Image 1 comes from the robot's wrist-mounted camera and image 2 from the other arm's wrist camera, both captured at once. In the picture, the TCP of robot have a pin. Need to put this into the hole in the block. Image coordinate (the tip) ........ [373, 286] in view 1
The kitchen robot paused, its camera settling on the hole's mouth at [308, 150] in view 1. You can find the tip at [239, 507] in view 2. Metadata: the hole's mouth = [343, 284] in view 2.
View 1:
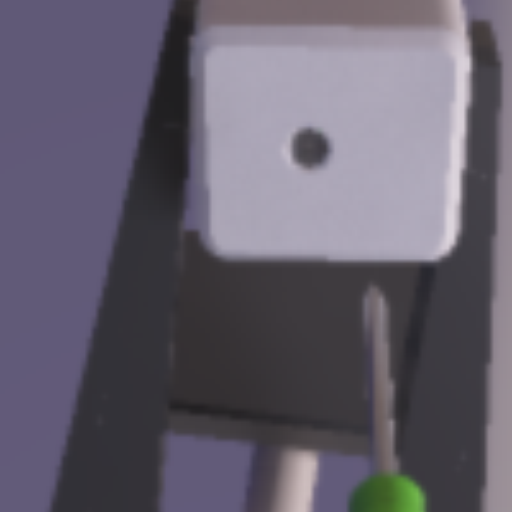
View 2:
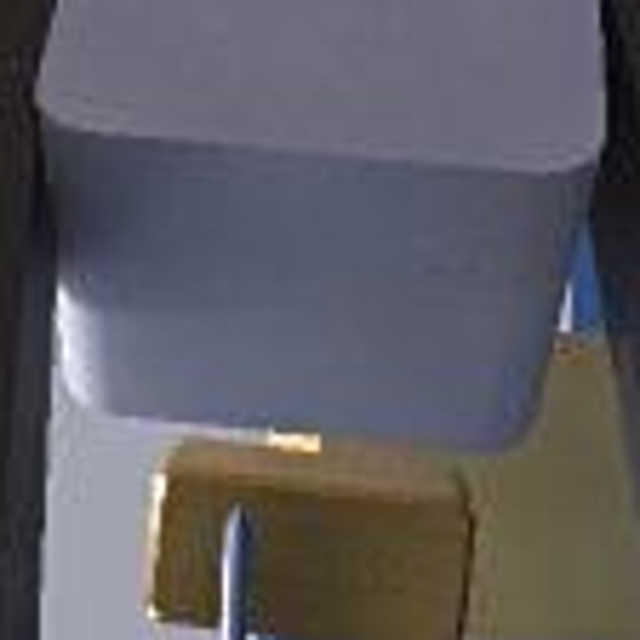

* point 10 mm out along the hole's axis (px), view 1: [307, 189]
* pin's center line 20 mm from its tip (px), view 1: [379, 398]
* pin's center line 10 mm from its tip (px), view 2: [236, 570]
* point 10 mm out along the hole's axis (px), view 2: [335, 367]
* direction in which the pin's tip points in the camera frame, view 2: [0.01, -0.72, -0.69]
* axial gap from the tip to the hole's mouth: 30.0 mm
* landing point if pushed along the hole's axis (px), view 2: [245, 282]
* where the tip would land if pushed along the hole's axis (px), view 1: [367, 157]
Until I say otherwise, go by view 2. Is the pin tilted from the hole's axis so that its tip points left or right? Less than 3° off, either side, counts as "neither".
neither
